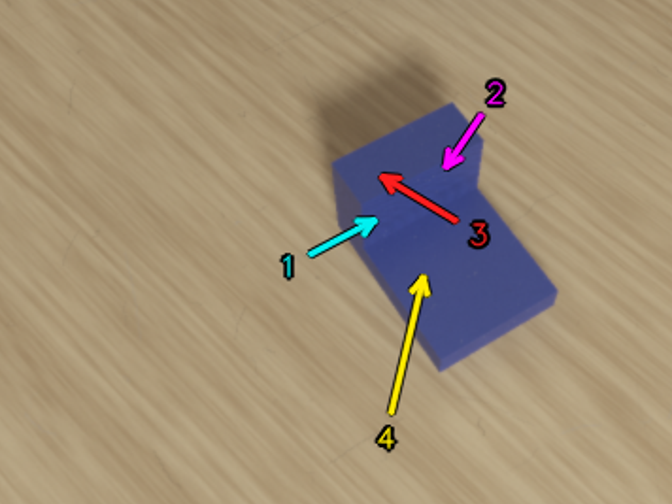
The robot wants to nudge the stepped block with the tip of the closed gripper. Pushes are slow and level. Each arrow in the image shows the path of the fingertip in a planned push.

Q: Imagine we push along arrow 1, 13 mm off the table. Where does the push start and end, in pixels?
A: From (310, 254) to (374, 220)

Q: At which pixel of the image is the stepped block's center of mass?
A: (429, 224)

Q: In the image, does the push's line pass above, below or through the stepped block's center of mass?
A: Above it

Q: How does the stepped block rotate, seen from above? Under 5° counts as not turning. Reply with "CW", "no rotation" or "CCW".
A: CW
